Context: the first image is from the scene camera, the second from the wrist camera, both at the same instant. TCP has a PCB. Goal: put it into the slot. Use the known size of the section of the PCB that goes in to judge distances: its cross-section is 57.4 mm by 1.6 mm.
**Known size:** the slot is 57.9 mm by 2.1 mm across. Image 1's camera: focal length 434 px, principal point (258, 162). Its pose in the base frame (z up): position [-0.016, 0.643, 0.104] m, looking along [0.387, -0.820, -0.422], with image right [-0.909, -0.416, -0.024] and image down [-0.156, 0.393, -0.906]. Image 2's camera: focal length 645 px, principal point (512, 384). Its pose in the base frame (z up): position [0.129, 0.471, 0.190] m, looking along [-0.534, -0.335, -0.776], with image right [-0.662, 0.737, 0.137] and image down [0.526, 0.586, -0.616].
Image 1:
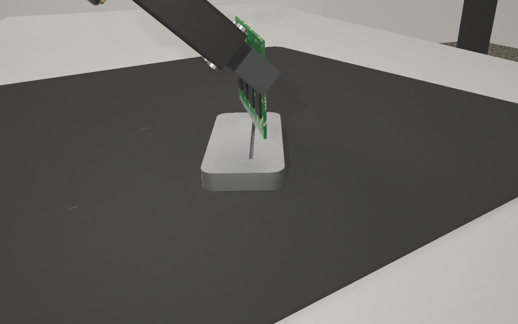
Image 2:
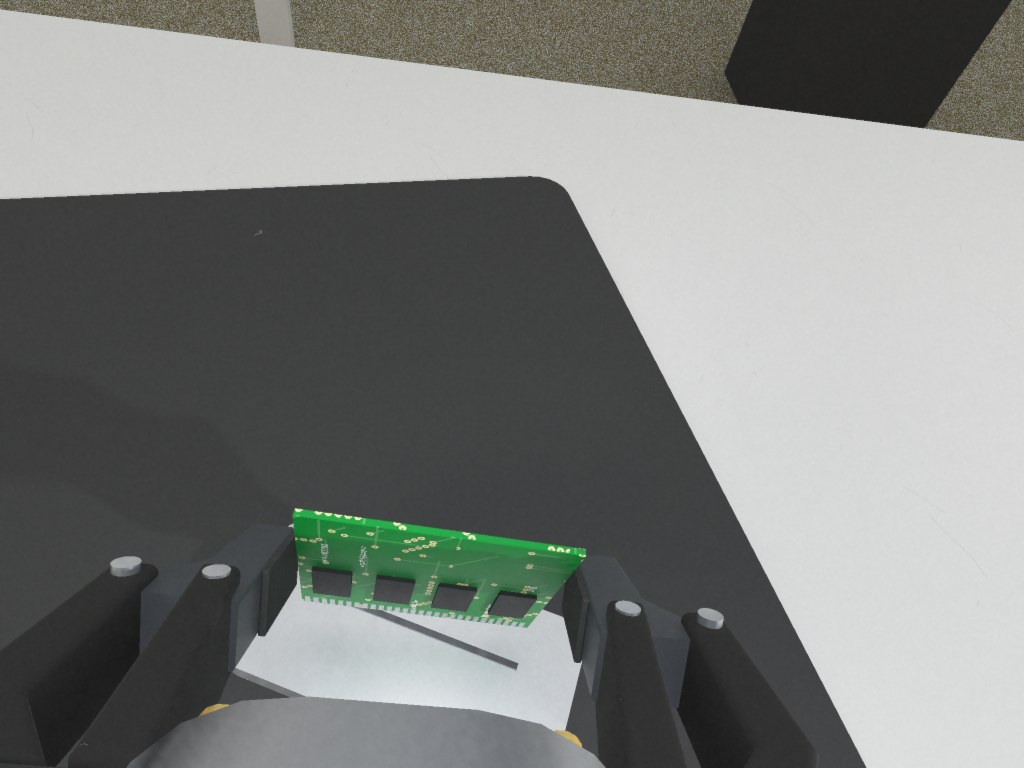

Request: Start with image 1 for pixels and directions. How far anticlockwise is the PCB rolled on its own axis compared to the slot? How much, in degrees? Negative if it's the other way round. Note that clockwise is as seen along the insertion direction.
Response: 16
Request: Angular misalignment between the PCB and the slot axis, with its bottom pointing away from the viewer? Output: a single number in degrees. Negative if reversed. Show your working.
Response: If it were straight, the PCB would be seen about 71° from end-on
It's seen about 66° from end-on
Its back end leans 71 - 66 = 5° toward the viewer, so its bottom points away from the viewer
Answer: 5
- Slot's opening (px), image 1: (252, 138)
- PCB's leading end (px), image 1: (251, 117)
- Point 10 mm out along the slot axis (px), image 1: (252, 122)
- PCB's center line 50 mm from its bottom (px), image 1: (248, 27)
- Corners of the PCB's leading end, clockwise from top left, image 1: (239, 99), (242, 99), (266, 138), (263, 138)
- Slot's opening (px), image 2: (416, 627)
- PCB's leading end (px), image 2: (417, 611)
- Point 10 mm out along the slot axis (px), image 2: (417, 615)
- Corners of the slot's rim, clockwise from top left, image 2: (322, 587), (516, 662), (514, 670), (318, 594)
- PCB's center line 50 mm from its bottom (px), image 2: (444, 532)
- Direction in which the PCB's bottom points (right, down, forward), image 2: [-0.22, 0.58, 0.78]
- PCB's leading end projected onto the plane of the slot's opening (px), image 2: (416, 627)
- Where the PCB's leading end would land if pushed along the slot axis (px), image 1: (252, 138)
